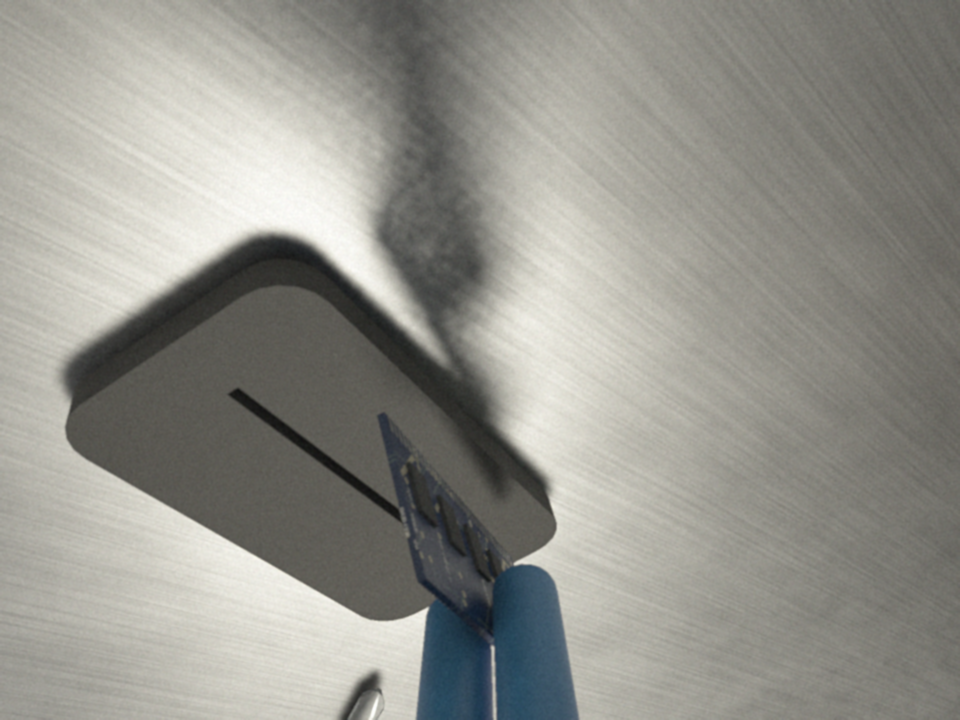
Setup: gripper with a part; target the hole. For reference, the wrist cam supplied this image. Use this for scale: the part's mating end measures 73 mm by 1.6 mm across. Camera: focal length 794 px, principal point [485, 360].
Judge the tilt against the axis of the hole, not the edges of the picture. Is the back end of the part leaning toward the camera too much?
No

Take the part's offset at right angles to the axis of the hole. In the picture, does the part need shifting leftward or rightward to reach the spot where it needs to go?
It needs shifting leftward.

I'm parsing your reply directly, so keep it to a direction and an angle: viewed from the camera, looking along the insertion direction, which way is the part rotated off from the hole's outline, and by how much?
clockwise 9°

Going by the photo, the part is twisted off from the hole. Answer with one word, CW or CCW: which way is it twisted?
CW

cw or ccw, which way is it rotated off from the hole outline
cw

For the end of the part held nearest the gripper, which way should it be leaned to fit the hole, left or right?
left

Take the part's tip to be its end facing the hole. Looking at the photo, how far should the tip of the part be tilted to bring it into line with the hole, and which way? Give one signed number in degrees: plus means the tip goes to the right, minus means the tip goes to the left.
4°

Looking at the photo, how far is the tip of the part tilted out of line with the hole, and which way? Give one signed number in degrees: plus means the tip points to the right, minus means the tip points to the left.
-4°

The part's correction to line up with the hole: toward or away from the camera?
Away

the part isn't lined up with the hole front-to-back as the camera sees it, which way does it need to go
back, away from the camera
